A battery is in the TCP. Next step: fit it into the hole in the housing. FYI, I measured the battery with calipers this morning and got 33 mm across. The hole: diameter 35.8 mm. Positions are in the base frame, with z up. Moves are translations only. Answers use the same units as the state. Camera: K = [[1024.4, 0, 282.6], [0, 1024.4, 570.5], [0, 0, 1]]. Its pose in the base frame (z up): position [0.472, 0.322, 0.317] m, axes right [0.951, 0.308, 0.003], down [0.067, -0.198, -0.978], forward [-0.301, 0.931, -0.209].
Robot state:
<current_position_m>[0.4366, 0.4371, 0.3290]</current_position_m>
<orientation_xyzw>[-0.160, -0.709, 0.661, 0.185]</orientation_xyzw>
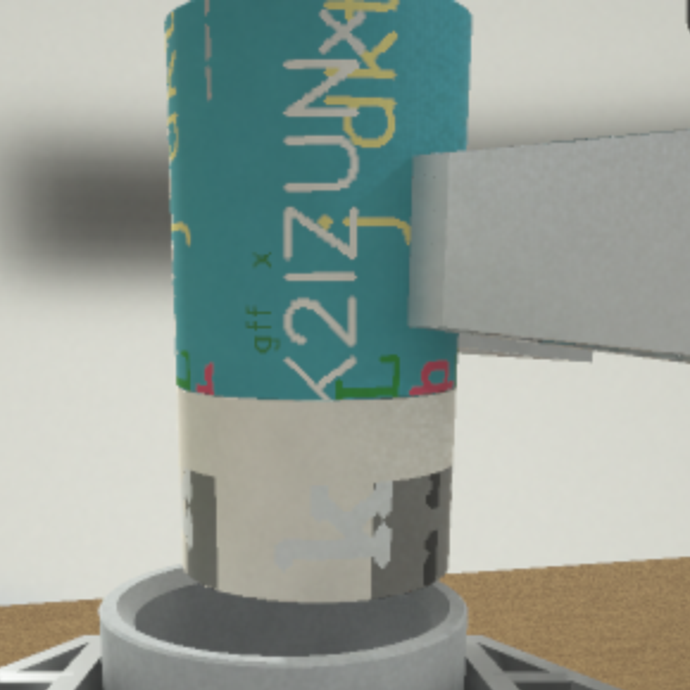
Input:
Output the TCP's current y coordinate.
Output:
0.4371 m
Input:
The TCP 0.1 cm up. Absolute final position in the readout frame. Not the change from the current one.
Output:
[0.4366, 0.4371, 0.3300]
